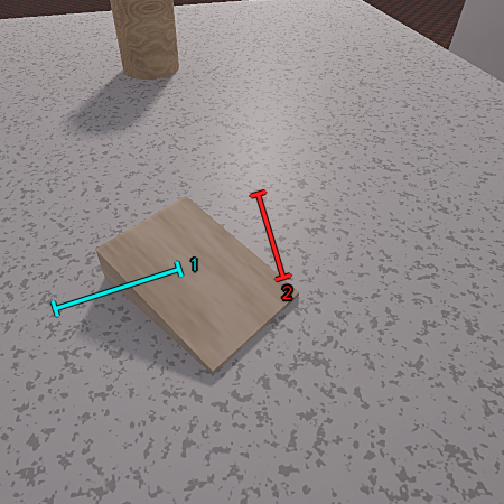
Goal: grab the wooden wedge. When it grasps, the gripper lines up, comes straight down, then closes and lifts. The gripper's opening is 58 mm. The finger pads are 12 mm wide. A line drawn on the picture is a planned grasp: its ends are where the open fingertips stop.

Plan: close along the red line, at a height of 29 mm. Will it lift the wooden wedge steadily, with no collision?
No
